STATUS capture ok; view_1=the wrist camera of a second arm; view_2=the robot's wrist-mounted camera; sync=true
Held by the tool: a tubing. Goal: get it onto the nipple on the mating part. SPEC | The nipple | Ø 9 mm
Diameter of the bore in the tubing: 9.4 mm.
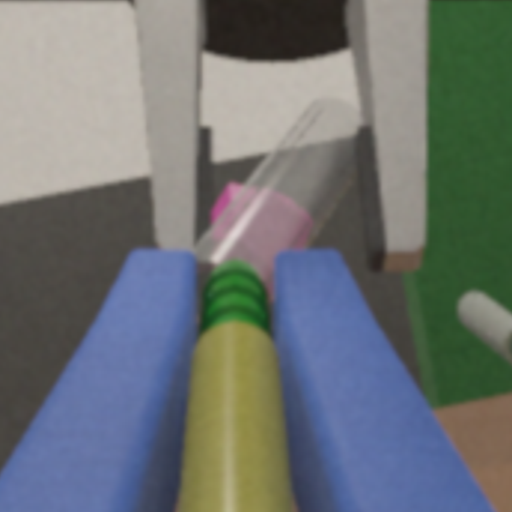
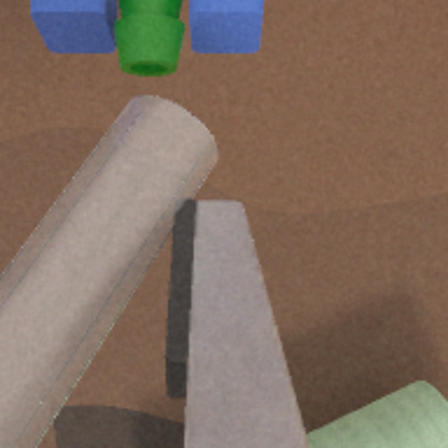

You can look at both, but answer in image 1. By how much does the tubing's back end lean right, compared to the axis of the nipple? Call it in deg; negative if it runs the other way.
27
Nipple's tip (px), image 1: (235, 285)
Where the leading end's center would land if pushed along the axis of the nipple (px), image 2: (174, 79)
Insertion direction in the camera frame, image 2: [0.00, -0.93, 0.37]
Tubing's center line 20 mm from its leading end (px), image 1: (276, 215)
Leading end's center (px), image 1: (214, 299)
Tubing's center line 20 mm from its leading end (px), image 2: (84, 261)
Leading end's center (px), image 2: (173, 131)
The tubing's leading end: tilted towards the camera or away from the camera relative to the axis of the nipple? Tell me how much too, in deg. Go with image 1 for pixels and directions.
22° away
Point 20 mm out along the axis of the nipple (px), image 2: (143, 234)
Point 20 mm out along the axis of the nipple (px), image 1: (234, 234)
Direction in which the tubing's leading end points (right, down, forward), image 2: [0.47, -0.64, 0.60]
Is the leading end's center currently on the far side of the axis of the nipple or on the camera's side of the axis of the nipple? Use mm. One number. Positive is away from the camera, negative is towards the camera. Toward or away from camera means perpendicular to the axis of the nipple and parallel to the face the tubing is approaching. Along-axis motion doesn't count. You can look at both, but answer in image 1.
5
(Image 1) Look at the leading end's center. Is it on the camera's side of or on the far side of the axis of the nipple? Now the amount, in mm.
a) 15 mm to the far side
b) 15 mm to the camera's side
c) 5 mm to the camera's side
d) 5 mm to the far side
d
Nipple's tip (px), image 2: (148, 68)
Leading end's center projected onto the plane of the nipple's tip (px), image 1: (213, 320)
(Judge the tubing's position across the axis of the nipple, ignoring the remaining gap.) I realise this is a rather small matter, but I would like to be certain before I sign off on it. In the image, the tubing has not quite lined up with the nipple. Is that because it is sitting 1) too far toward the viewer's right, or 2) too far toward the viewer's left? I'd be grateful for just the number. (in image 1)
2
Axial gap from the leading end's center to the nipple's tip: 7 mm
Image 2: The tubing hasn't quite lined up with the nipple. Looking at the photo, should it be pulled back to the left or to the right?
It should be pulled back to the left.
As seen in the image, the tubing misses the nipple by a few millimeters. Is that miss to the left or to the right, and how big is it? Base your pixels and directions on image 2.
To the right, 3 mm
